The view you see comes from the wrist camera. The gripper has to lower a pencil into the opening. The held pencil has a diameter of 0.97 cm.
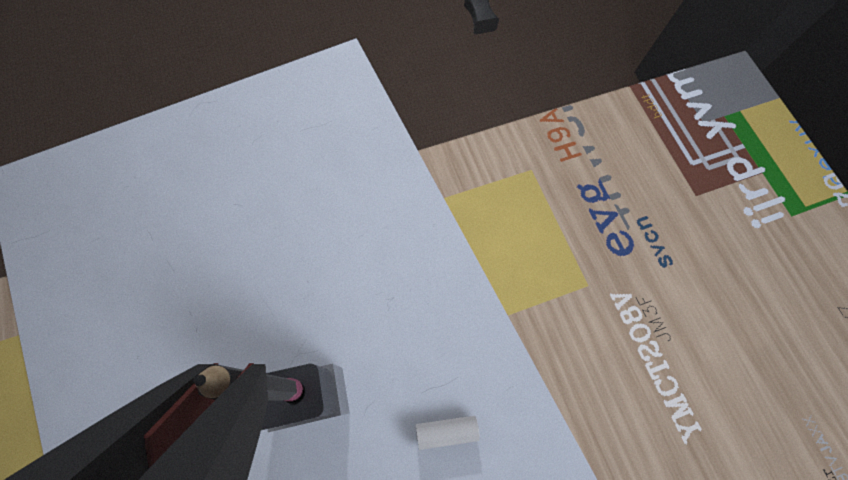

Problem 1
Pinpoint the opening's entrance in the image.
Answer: x=293, y=392
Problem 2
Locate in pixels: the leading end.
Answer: x=292, y=389
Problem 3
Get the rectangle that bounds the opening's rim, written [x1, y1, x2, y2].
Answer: [282, 381, 304, 404]
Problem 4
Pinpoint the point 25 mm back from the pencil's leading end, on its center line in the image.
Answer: x=279, y=388
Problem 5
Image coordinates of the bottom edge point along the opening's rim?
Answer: x=292, y=404
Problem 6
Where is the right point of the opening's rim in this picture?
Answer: x=304, y=392
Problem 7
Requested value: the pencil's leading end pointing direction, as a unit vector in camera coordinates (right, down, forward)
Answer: [-0.05, 0.33, 0.94]
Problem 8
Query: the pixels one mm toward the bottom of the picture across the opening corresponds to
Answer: 2.2
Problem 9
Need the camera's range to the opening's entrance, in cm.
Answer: 23.6 cm
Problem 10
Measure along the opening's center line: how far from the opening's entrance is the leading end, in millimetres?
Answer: Hard to tell from nearly end-on: probably 0 to 15 mm. A look from the side would settle it.
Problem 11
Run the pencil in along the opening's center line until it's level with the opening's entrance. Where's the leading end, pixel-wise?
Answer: x=294, y=389
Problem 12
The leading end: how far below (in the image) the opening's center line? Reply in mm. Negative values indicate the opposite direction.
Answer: -1.4
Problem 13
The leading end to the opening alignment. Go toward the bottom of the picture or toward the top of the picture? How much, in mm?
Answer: 1.4 mm down
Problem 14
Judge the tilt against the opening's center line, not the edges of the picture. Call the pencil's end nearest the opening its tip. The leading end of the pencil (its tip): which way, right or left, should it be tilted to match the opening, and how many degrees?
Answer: Right, 2°
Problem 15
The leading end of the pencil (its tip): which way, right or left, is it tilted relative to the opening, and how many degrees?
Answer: Left, 2°
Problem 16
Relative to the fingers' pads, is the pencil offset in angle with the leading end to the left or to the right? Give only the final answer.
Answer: Left
